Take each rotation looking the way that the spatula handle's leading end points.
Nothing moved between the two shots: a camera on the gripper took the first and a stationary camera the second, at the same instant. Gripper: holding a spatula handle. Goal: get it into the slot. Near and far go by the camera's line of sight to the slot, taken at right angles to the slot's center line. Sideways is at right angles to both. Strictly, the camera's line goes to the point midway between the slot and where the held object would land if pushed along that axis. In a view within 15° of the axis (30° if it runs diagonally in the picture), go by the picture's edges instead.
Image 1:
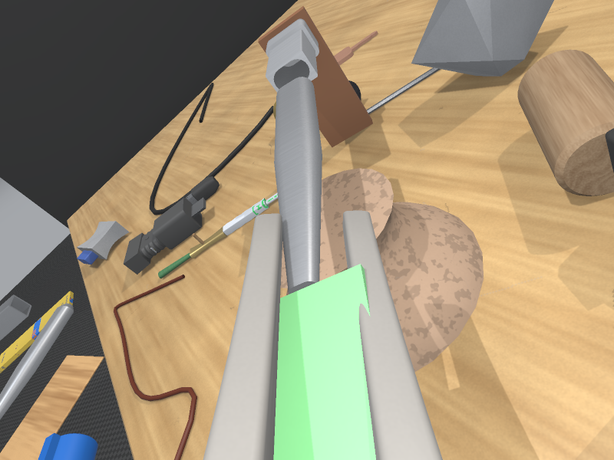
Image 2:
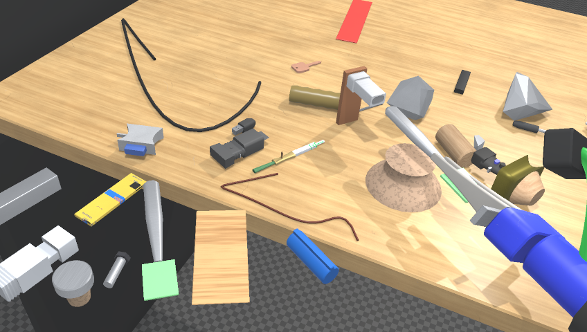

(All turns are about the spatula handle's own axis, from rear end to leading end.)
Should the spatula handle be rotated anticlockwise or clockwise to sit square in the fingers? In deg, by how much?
29 deg clockwise
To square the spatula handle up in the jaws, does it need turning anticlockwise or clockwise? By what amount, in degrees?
29 deg clockwise
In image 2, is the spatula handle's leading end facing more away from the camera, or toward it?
away
